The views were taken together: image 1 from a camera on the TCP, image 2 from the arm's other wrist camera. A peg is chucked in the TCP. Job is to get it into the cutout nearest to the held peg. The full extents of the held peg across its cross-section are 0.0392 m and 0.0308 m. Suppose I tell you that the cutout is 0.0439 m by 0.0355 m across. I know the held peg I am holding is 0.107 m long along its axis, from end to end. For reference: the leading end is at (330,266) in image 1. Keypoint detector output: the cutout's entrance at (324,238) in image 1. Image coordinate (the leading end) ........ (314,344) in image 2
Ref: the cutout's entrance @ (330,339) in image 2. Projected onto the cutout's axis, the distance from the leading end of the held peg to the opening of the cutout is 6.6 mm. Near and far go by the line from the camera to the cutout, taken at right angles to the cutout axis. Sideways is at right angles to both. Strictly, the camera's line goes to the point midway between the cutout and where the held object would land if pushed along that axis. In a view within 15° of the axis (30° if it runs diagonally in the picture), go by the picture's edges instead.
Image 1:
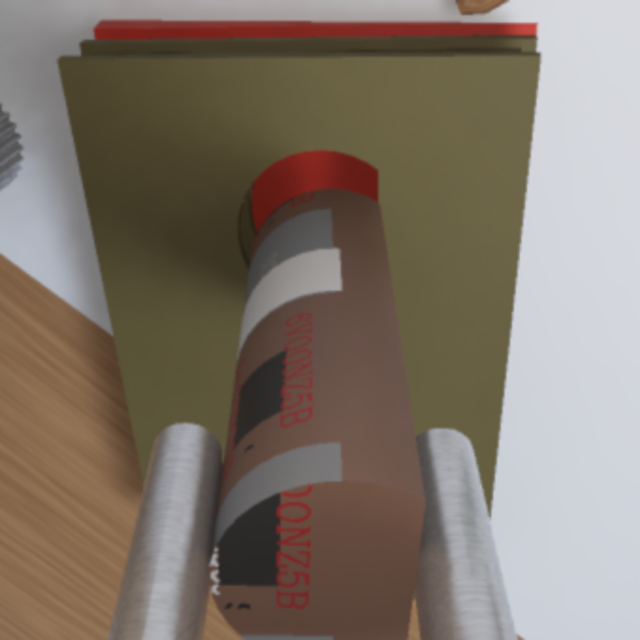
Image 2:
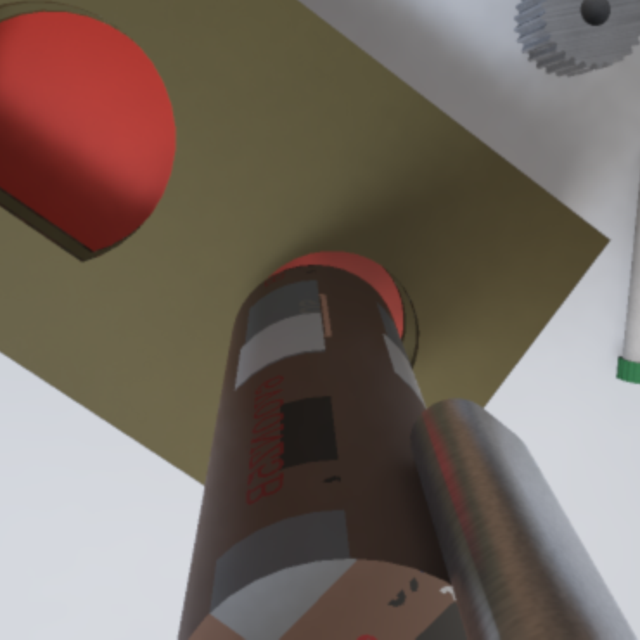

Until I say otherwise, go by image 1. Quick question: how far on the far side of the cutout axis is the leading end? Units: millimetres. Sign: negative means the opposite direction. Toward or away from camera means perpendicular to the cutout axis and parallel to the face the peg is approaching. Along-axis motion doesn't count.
3.5
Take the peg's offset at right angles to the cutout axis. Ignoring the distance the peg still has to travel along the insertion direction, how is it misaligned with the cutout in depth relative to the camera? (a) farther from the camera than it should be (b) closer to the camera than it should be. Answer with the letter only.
a
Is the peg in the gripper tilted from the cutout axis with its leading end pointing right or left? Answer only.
left
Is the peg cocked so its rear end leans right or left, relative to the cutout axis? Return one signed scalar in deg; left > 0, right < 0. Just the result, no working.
-8
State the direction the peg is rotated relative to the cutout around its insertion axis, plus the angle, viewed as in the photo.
clockwise, 4°
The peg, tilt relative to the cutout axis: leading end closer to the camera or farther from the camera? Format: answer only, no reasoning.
farther
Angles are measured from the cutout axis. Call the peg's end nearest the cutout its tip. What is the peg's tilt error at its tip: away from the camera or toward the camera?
The tip is off by 3° away from the camera.
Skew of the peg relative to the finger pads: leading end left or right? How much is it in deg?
0°
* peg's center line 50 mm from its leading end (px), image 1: (333,376)
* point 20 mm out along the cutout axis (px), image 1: (312,275)
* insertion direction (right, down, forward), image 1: [0.15, -0.61, 0.78]
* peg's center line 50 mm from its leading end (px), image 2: (323,450)
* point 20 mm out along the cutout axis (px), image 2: (342,362)
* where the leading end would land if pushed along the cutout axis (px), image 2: (311,337)
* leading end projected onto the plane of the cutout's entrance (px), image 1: (333,254)
